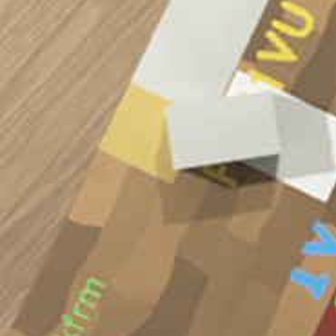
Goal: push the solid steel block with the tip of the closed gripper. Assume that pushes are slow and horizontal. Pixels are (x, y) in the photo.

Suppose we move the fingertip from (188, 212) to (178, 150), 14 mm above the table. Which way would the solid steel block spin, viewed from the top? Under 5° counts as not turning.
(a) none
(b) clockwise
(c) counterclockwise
b
